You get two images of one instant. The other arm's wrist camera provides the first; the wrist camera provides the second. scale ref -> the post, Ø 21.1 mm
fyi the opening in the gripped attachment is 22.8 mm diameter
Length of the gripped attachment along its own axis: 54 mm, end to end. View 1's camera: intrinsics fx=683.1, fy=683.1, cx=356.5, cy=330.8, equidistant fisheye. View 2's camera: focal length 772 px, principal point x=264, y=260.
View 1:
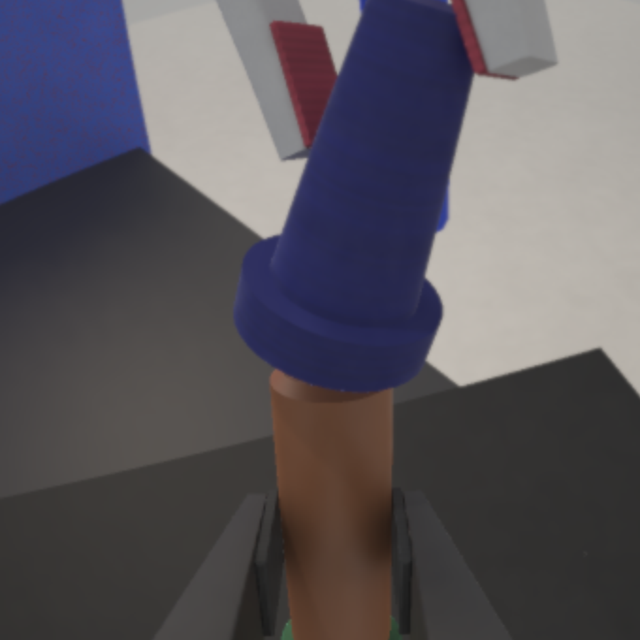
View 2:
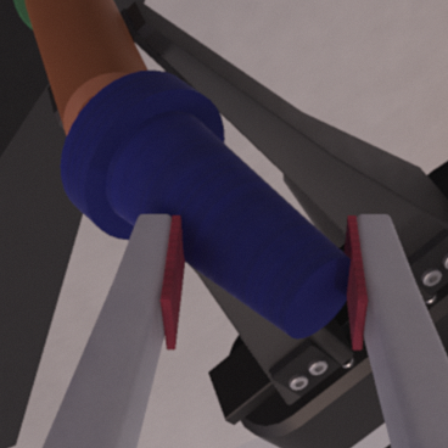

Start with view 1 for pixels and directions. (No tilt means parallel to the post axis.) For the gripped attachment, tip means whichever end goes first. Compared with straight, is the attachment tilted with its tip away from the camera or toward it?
It's tilted with its tip away from the camera.

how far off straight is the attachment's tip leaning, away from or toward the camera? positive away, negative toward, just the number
+15°

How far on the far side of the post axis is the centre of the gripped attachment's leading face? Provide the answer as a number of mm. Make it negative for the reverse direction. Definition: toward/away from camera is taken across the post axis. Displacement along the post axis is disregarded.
-1.7

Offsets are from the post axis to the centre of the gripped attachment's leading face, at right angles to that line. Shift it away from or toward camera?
Away

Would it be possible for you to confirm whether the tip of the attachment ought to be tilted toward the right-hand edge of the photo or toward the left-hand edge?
It ought to be tilted toward the right-hand edge.

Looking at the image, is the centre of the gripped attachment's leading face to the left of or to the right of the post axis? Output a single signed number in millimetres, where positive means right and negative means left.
+0.3
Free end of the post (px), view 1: x=330, y=365
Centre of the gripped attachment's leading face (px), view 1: x=331, y=327
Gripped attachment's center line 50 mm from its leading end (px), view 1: x=422, y=27
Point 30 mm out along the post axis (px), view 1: x=325, y=189
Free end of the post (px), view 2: x=117, y=123
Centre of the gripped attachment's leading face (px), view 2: x=133, y=147
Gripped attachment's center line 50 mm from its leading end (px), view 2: x=305, y=286
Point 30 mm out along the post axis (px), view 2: x=153, y=212
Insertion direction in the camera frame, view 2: [-0.34, -0.65, 0.68]
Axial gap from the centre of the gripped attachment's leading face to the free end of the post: 7.5 mm
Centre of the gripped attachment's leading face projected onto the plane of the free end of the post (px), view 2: x=124, y=127
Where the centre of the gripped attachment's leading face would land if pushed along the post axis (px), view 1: x=332, y=369
